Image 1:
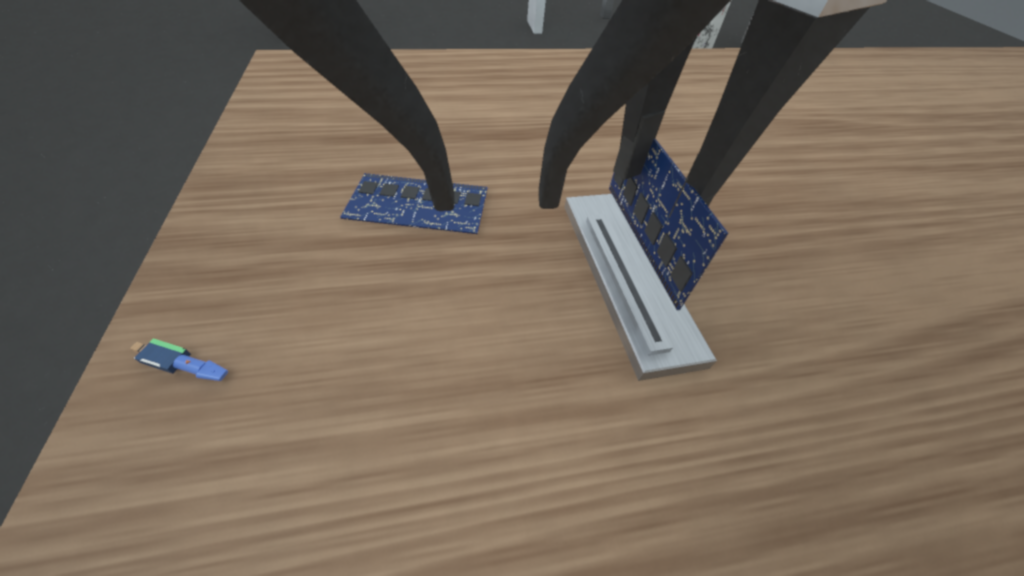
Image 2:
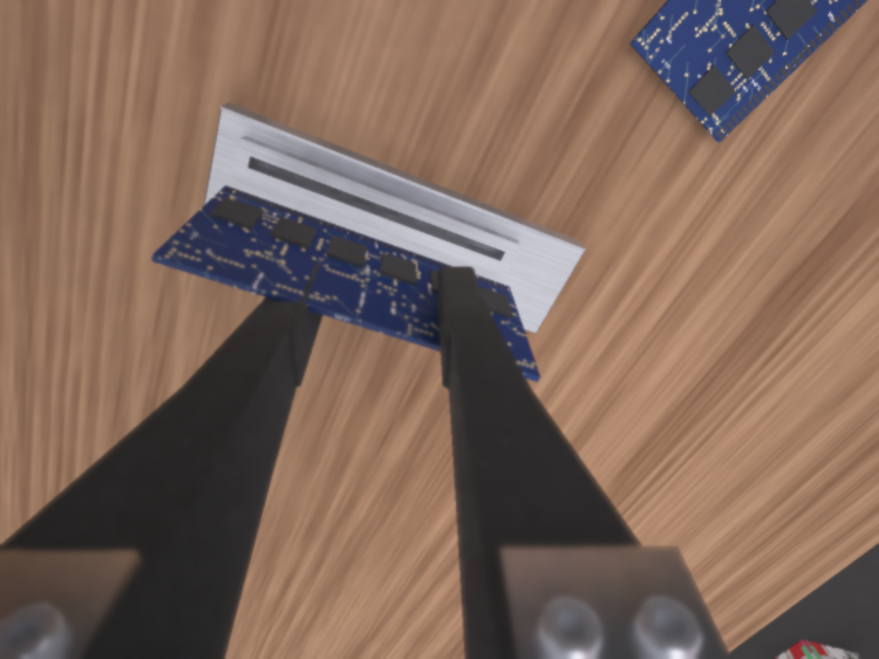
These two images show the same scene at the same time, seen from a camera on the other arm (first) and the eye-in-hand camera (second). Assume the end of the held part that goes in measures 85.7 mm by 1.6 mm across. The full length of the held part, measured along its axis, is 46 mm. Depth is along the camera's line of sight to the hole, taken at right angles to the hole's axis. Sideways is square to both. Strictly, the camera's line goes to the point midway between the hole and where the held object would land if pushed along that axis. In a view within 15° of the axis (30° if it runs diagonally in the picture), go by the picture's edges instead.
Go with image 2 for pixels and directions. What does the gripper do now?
It's lined up and straight, so push it straight in.

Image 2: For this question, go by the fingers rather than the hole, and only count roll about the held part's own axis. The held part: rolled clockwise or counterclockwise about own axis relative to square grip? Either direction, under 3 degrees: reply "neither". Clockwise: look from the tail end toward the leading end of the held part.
clockwise
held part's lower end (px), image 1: [639, 241]
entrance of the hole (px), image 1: [625, 273]
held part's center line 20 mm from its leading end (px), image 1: [652, 211]
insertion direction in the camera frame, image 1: [-0.06, 0.64, 0.76]
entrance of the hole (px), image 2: [383, 212]
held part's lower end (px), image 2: [376, 241]
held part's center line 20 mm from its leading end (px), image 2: [371, 271]
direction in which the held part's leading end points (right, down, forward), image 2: [-0.04, -0.53, 0.85]
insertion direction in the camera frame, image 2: [-0.04, -0.53, 0.85]
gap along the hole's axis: 24.5 mm
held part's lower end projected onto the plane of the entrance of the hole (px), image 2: [381, 212]
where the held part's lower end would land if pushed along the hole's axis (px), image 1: [626, 273]
